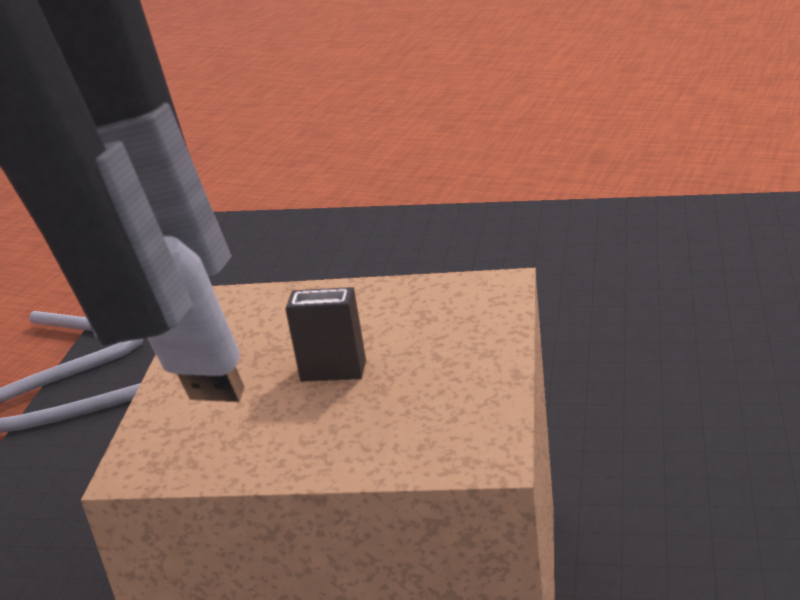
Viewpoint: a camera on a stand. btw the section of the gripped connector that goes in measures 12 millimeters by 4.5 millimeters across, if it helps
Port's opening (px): [319, 296]
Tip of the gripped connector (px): [217, 393]
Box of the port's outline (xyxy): [293, 290, 345, 303]
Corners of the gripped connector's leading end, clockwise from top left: [195, 384], [245, 386], [240, 403], [189, 400]
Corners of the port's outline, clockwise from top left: [297, 293], [345, 290], [342, 300], [293, 303]
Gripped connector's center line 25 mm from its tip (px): [183, 321]
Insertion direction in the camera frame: [0.12, 0.85, 0.50]
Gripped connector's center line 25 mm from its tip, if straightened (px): [192, 297]
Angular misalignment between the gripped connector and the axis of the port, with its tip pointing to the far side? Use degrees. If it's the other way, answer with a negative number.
17
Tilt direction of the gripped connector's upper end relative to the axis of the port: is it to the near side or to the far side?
Near side
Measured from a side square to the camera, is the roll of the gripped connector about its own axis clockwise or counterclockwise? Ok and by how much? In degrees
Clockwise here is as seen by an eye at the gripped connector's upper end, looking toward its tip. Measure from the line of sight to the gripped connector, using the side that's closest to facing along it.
Clockwise, 36°
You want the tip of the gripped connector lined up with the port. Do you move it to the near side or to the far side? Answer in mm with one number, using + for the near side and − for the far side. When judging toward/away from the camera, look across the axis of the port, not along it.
-34
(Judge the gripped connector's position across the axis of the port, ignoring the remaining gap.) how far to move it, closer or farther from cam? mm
farther, 34 mm
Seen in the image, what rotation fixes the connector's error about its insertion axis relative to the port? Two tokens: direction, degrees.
anticlockwise 6
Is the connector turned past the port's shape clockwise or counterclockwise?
clockwise
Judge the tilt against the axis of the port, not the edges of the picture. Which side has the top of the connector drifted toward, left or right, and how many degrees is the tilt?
Left, 6°
